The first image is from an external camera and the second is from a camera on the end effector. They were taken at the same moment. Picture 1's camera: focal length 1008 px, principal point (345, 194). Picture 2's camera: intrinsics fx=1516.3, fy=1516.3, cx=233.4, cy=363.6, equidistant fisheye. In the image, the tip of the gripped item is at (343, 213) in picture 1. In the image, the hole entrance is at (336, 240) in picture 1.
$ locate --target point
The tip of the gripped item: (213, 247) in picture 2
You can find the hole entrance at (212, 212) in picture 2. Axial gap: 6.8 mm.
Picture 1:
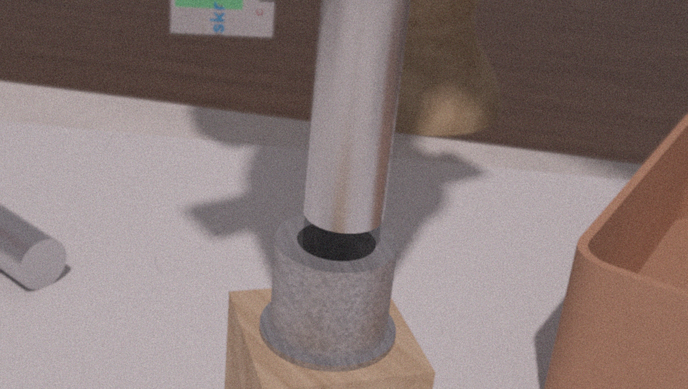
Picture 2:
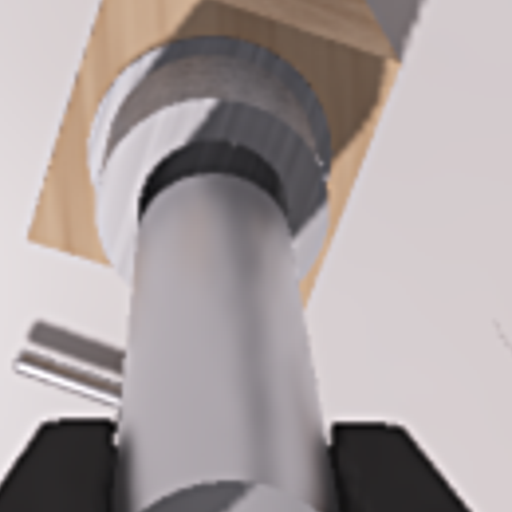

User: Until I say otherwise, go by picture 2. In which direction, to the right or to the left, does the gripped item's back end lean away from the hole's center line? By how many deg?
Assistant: 0°
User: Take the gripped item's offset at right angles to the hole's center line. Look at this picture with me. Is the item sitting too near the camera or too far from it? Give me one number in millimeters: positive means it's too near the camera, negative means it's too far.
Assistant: -1.4 mm
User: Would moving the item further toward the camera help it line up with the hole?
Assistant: Yes
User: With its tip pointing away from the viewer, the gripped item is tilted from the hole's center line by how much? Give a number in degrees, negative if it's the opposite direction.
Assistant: 0
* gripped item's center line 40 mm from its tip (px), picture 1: (364, 14)
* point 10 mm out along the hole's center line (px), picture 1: (341, 196)
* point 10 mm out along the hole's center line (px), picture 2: (214, 245)
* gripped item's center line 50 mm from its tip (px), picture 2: (223, 495)
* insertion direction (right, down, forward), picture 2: [-0.03, -0.42, 0.91]
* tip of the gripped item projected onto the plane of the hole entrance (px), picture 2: (212, 225)
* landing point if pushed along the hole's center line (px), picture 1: (340, 244)
